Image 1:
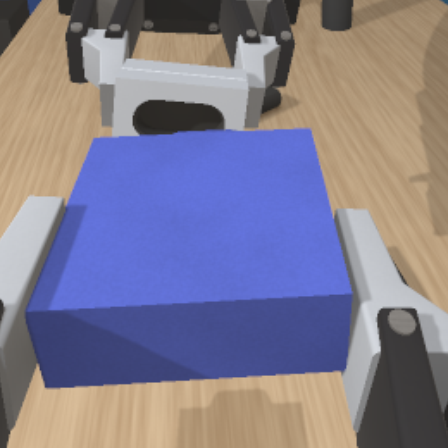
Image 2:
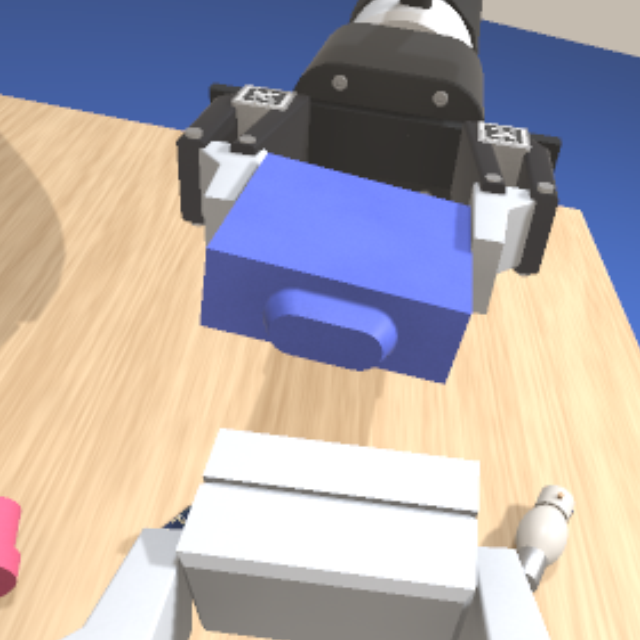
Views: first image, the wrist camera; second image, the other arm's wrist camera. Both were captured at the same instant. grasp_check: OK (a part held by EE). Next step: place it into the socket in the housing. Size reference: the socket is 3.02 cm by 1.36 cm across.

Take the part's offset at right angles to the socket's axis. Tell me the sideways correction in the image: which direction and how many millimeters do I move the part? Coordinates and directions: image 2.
Right, 10.6 mm
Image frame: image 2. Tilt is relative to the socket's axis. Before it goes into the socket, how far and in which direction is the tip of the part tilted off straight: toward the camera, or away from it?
9.6° toward the camera
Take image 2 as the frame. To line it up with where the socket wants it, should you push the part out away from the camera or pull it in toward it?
Push out
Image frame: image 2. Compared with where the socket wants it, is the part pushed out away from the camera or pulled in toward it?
Pulled in
